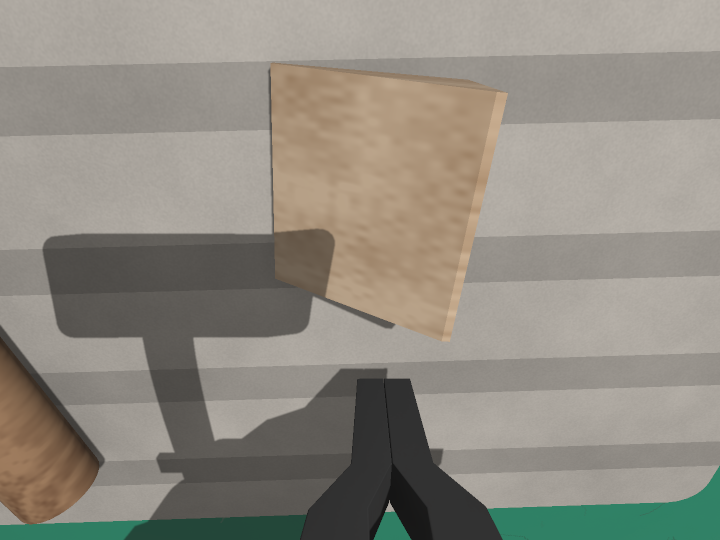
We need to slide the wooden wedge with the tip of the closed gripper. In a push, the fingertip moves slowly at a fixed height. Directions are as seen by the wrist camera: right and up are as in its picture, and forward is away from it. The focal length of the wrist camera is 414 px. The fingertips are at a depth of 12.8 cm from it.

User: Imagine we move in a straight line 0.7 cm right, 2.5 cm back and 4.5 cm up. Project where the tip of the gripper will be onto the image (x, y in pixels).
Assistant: (417, 247)

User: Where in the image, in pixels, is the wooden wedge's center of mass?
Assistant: (388, 201)

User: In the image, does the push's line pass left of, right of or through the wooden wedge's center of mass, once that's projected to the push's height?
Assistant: Right of it

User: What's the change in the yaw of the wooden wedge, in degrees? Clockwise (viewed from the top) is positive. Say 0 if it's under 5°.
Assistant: -7

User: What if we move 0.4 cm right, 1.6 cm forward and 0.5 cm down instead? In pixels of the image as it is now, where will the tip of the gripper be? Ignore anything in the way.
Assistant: (391, 398)
